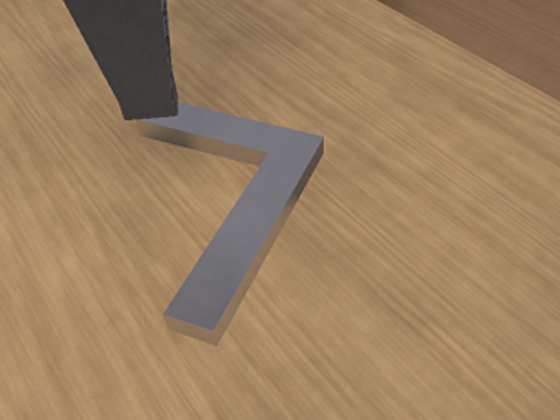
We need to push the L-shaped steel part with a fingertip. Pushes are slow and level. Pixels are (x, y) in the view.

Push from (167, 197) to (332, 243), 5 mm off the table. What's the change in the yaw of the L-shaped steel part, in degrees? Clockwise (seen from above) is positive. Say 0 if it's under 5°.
-30
